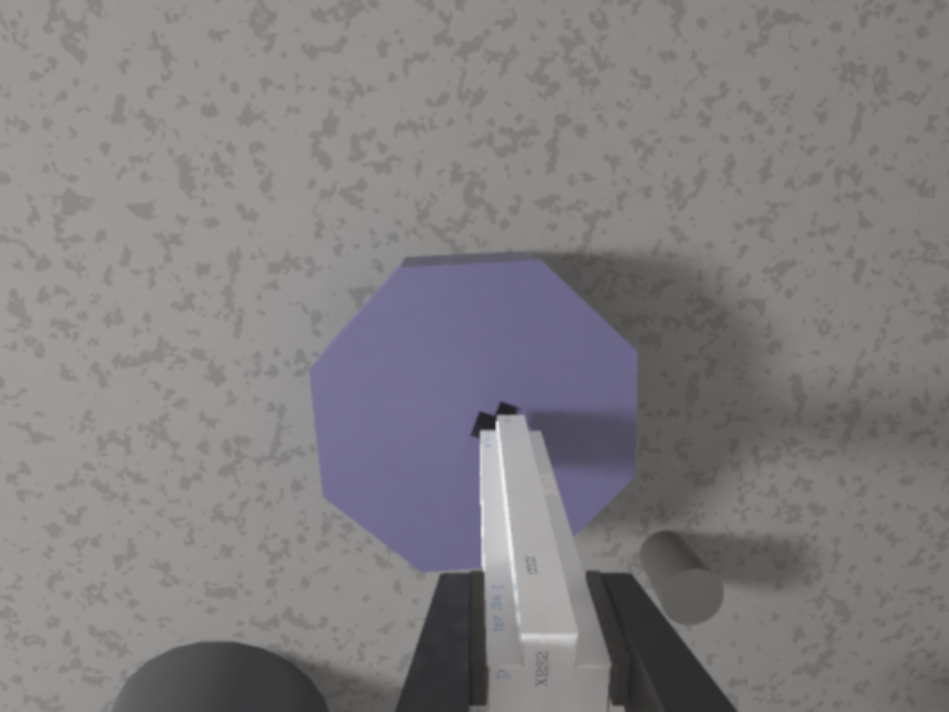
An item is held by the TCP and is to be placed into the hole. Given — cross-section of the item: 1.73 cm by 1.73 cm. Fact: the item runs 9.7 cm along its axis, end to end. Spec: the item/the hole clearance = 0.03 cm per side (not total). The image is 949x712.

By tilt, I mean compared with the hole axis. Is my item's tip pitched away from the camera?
Yes.
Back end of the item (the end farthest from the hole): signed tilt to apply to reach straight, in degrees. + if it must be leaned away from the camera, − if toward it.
1.9°
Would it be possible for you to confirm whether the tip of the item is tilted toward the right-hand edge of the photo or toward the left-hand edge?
It is tilted toward the right-hand edge.
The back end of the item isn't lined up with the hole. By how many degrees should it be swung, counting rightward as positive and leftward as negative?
+3.0°
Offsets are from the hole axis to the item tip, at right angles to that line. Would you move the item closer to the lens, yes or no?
Yes
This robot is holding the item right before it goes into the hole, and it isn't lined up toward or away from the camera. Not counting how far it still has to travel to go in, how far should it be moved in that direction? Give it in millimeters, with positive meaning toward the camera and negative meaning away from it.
+2 mm
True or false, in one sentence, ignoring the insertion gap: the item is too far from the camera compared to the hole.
True, it is too far from the camera.
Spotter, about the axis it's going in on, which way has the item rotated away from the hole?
Counterclockwise
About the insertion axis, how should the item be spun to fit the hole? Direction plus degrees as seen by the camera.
CW 20.0°
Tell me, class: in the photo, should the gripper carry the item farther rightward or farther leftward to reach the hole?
It should carry it farther leftward.
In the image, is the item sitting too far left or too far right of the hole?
Right
